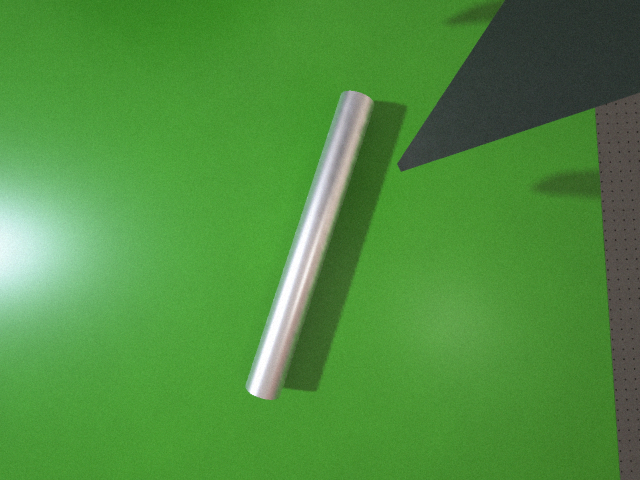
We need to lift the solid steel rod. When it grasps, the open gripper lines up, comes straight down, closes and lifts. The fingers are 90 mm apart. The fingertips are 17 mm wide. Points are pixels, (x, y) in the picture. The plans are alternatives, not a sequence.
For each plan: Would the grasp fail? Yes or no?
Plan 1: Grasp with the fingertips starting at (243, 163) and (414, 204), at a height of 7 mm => No
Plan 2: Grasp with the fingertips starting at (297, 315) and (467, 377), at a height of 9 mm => Yes
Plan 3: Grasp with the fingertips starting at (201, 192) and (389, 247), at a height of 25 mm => Yes
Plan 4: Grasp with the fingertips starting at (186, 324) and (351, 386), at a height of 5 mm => No
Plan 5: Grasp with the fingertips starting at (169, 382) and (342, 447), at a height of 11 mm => Yes
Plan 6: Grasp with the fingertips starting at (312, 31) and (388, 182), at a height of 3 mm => Yes
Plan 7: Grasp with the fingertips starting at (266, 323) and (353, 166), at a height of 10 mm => Yes
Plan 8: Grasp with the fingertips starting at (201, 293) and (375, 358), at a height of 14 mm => Yes
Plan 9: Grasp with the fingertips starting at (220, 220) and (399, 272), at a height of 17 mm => Yes
